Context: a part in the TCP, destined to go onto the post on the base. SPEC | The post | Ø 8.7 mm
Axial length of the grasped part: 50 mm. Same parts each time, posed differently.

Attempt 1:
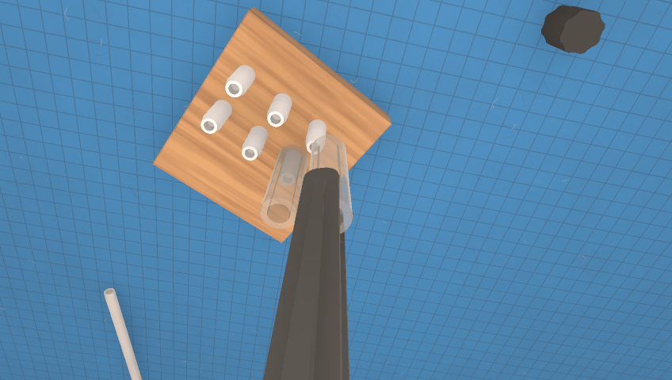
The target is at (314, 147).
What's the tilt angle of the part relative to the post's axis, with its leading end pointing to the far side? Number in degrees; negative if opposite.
0.4
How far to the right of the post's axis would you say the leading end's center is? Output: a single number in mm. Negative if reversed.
6.1
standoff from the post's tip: 4.5 mm

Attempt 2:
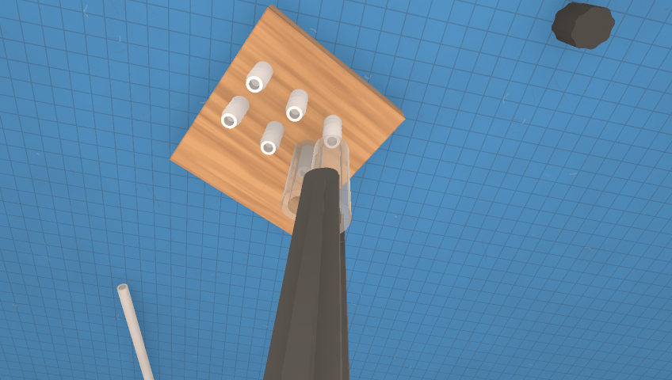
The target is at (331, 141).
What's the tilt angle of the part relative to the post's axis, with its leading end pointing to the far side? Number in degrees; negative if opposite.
0.0
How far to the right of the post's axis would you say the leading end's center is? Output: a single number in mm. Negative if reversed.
0.0
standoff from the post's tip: 9.5 mm

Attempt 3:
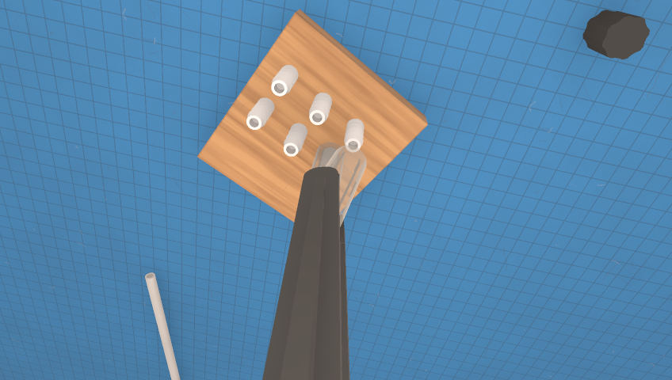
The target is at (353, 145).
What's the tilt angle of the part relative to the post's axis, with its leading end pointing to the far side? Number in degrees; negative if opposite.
5.7
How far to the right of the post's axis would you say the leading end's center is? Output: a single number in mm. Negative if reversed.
-0.6
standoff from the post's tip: 12.6 mm

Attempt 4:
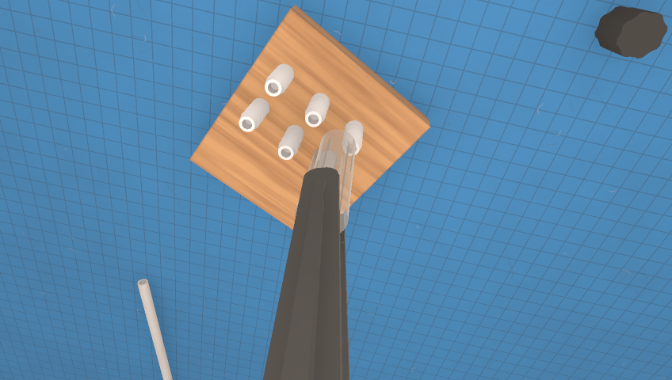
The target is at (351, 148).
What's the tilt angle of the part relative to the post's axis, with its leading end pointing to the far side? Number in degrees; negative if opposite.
-3.3
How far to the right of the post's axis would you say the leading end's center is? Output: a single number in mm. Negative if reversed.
-5.6
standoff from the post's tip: 2.7 mm

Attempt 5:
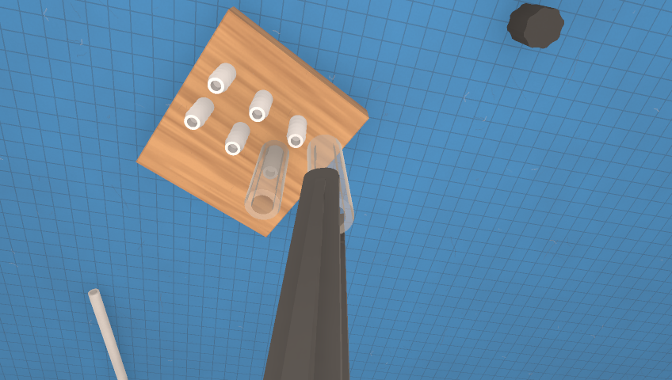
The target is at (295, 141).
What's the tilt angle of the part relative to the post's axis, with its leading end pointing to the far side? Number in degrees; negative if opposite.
0.0
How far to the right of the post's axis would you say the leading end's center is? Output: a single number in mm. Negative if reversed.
12.8
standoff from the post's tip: 12.5 mm

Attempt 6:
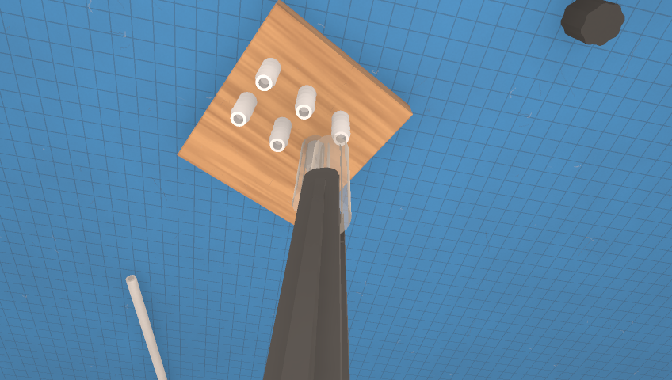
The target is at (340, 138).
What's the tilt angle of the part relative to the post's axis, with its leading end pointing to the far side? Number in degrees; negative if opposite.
2.8
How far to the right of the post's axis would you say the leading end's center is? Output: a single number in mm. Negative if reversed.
-4.0
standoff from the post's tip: 11.0 mm

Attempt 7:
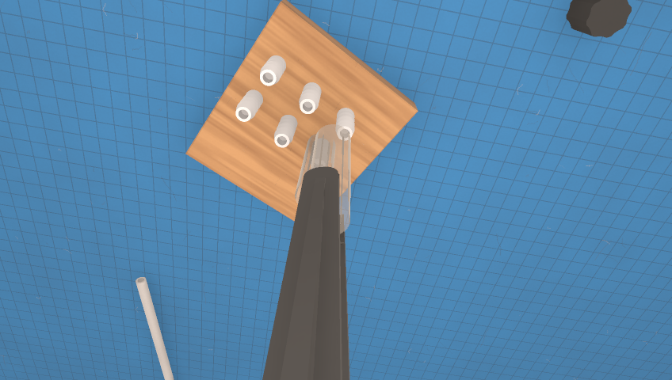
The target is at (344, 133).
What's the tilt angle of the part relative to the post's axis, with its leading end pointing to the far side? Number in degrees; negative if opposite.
-6.5
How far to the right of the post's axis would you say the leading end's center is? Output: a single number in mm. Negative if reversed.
-4.7
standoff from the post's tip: 13.1 mm

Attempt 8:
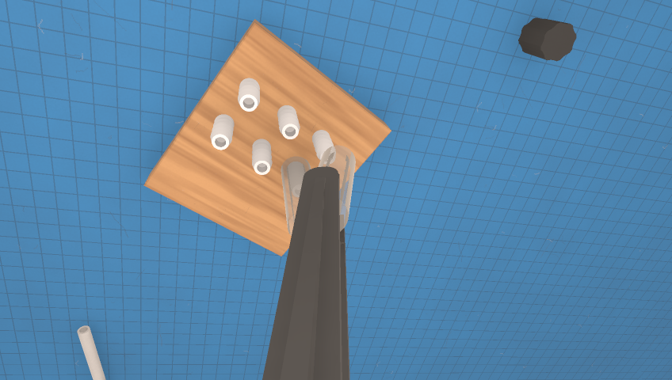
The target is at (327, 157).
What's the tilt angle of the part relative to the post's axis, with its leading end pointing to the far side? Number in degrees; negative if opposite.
10.4
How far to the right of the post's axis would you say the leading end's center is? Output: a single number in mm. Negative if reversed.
3.6
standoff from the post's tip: 4.9 mm
